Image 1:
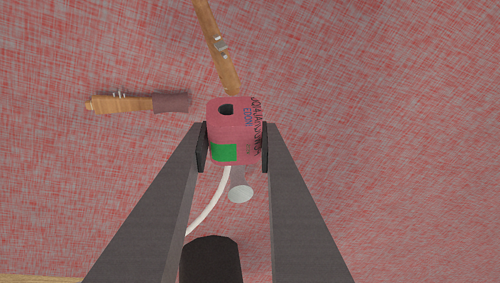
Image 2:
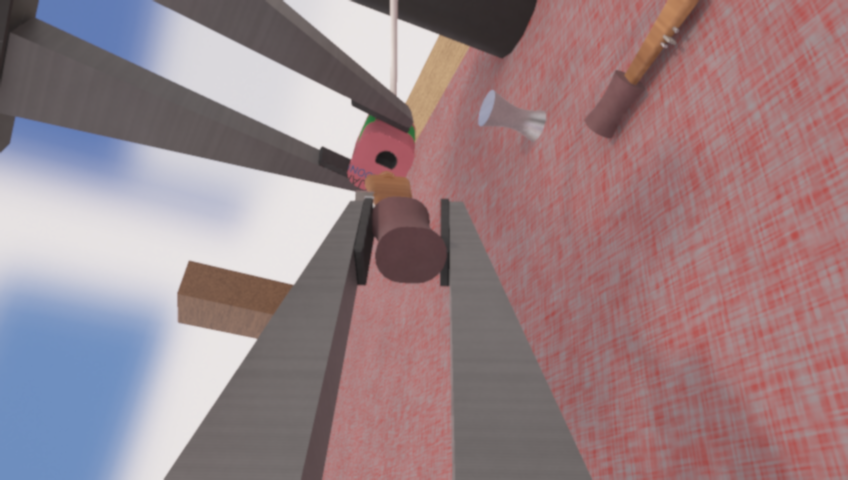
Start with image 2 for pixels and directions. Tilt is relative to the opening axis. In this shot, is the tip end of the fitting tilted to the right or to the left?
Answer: It's tilted to the left.
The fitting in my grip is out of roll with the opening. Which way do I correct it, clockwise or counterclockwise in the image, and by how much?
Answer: Clockwise, by 18°.
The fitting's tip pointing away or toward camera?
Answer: away
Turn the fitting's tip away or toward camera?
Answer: toward
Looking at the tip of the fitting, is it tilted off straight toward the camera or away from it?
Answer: Away
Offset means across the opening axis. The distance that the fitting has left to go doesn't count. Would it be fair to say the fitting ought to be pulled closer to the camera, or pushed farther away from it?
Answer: pulled
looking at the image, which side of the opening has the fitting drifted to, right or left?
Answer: right
